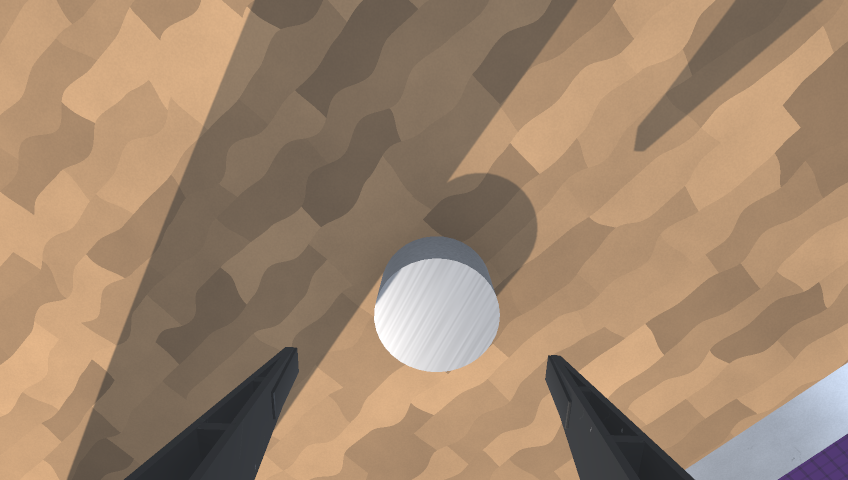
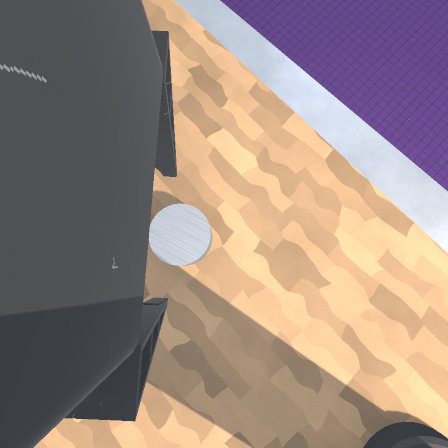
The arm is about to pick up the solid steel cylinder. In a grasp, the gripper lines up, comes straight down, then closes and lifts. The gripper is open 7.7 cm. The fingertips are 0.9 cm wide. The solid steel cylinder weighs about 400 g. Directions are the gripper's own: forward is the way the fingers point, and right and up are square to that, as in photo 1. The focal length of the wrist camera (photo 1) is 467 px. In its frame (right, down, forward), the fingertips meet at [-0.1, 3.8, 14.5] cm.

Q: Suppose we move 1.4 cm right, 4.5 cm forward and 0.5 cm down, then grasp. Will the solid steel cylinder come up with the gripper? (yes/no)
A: yes

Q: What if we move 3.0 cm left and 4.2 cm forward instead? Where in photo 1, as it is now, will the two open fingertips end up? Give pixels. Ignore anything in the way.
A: [252, 299] and [446, 305]

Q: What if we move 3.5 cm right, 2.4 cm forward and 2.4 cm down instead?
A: [411, 383] and [617, 389]
